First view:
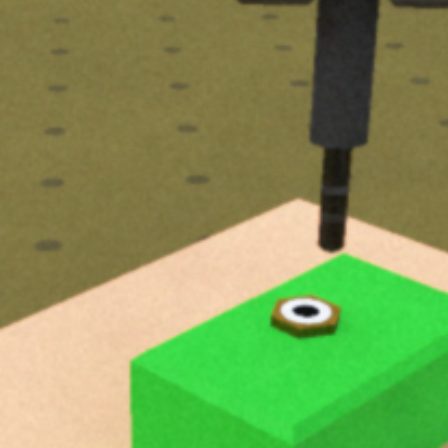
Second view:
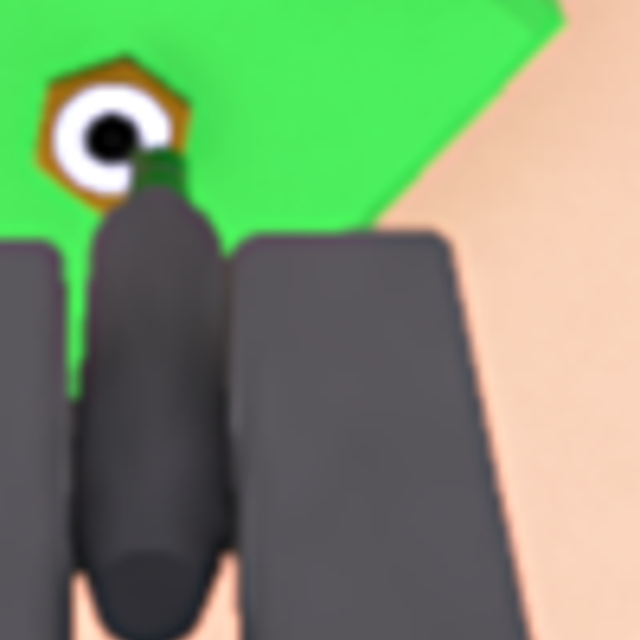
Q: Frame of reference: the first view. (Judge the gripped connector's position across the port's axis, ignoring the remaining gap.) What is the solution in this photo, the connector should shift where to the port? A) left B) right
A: A
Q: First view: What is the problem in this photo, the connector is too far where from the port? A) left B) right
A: B
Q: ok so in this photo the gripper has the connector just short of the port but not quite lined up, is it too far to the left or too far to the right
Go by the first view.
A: too far to the right
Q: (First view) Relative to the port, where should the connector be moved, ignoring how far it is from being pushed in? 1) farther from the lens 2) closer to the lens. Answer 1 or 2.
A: 2
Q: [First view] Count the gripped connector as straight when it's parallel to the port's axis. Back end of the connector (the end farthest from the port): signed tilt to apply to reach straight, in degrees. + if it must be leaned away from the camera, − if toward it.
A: -4.8°
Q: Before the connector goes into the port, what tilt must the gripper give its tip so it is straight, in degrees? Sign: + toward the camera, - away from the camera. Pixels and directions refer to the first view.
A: -4.8°
